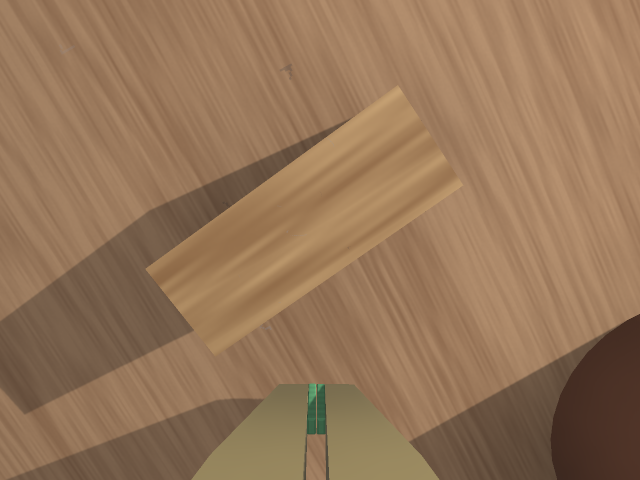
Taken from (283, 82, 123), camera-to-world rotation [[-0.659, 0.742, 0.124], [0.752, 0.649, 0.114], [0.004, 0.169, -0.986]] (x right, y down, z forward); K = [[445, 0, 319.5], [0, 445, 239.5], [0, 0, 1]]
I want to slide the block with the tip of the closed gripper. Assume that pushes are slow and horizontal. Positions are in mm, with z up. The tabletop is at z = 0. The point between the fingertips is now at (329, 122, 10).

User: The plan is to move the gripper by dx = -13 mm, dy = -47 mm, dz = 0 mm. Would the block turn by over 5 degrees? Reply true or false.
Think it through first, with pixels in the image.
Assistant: The push goes from (316, 390) to (211, 245).
In the image, it goes mostly up.
The center of mass is at (304, 217).
The push's line passes left of the center of mass.
Pushing up, left of the center of mass, turns it clockwise.
Answer: true

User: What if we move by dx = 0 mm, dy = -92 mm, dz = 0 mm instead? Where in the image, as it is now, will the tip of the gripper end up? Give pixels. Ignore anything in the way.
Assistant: (39, 165)
